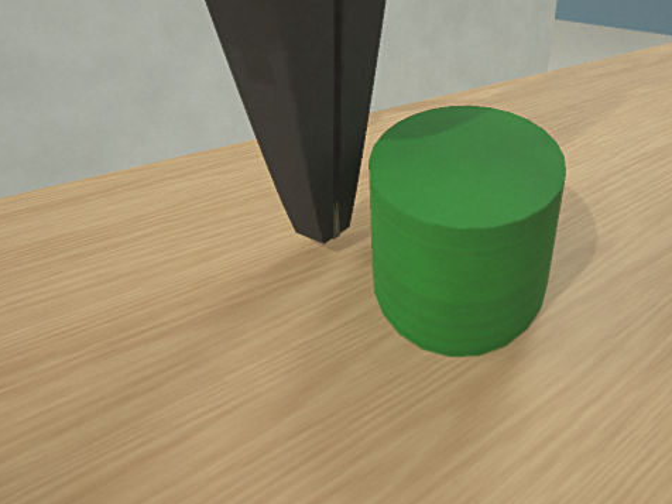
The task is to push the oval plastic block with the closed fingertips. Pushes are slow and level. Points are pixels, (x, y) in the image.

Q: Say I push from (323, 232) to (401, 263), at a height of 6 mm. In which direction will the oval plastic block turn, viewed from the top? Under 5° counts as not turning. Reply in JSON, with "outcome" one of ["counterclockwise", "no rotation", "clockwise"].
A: {"outcome": "counterclockwise"}
